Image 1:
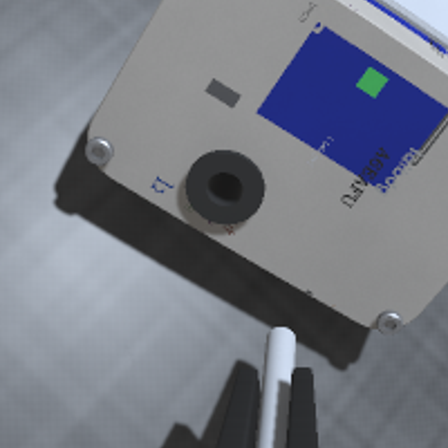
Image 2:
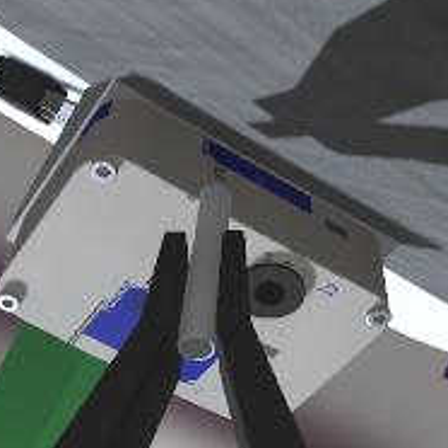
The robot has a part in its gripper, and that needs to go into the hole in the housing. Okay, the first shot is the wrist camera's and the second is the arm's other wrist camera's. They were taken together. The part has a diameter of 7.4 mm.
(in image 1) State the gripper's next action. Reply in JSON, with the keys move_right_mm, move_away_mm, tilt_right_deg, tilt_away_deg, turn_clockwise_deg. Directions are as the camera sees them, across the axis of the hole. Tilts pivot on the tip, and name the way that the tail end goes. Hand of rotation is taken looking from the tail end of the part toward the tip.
{"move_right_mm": -20.0, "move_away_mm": -34.8, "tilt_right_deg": -1, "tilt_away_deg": 0, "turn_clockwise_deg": 0}
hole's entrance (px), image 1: (224, 189)
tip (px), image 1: (281, 338)
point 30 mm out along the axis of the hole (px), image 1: (206, 252)
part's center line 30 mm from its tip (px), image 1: (275, 418)
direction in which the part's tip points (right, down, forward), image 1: [0.05, -0.40, 0.91]
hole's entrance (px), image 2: (269, 293)
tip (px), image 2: (215, 196)
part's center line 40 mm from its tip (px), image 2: (200, 315)
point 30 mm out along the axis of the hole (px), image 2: (268, 377)
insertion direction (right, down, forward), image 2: [0.07, -0.40, 0.91]
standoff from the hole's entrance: 7.9 mm
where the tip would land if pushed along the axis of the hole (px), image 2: (217, 177)
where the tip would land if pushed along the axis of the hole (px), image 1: (282, 321)
